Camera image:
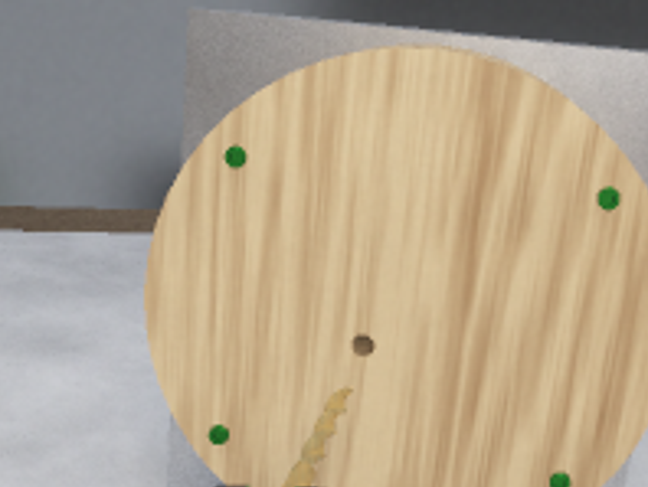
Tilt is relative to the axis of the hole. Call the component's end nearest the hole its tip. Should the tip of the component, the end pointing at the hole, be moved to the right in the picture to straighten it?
No
